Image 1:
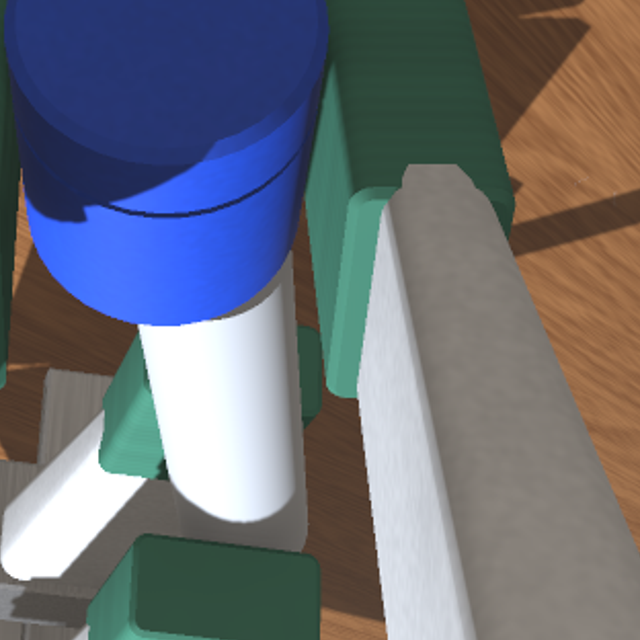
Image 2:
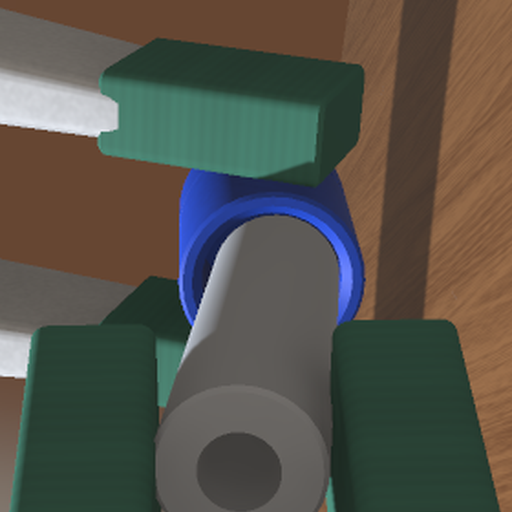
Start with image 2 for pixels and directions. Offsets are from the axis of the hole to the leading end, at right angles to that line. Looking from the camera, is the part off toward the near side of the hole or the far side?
Near side
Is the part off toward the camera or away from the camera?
toward the camera
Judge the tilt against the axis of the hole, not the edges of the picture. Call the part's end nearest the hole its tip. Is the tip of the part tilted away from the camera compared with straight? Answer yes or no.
yes
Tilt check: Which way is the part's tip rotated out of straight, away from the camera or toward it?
The tip is rotated 7° away from the camera.
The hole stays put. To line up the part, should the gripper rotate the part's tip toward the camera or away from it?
Rotate the tip 7° toward the camera.
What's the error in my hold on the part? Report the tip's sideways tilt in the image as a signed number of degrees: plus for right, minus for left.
5°
